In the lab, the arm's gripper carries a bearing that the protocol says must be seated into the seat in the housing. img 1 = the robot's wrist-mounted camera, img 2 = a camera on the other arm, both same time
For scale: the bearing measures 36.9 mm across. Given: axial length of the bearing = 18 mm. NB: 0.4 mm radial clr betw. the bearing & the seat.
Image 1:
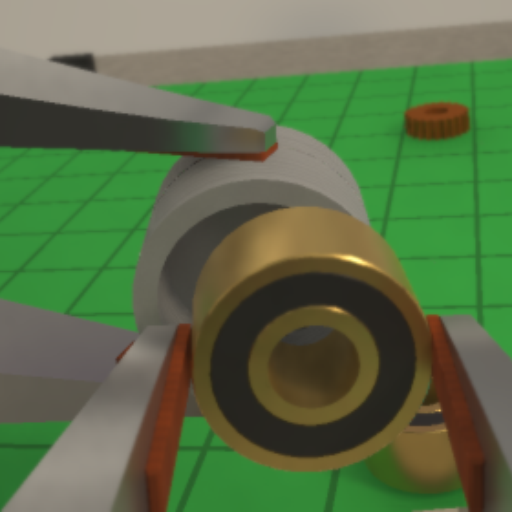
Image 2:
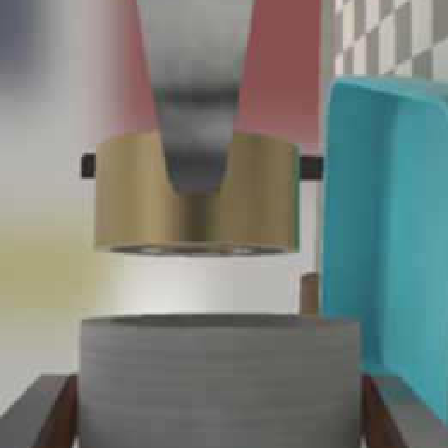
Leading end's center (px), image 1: (301,308)
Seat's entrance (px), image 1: (260,299)
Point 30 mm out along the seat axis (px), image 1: (260,393)
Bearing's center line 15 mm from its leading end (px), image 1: (311,355)
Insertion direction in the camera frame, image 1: [-0.03, -0.24, 0.97]
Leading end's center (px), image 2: (197,251)
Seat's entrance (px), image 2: (219,320)
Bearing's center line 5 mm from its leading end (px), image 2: (197,222)
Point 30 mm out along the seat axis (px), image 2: (219,143)
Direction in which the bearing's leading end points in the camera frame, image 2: [-0.01, 0.98, -0.19]
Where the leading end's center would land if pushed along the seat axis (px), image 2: (197,317)
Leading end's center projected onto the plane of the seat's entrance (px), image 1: (298,277)
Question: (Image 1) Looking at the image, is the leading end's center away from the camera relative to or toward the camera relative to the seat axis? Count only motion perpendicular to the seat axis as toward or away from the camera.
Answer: Toward
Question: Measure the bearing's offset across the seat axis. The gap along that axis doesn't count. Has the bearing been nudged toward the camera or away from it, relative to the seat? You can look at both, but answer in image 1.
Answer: Toward it
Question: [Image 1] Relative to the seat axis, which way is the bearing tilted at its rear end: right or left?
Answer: Right
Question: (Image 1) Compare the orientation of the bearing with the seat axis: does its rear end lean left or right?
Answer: Right
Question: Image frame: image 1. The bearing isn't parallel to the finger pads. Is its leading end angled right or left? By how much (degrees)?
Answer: Left, 5 degrees
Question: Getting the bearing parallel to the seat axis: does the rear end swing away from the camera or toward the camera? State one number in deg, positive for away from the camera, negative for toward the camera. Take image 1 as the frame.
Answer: 0
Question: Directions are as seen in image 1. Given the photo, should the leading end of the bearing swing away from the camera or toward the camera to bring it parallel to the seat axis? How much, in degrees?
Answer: 0 degrees
